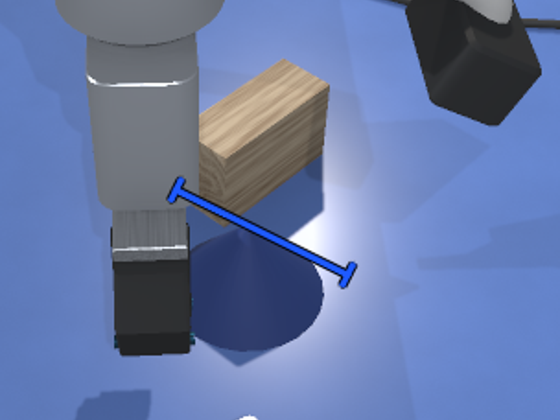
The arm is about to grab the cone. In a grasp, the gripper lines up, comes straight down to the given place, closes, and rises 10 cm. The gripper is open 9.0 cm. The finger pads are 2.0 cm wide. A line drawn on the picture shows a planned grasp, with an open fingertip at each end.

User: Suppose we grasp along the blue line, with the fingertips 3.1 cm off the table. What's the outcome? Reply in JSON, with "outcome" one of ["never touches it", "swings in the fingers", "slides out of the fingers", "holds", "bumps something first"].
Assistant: {"outcome": "slides out of the fingers"}
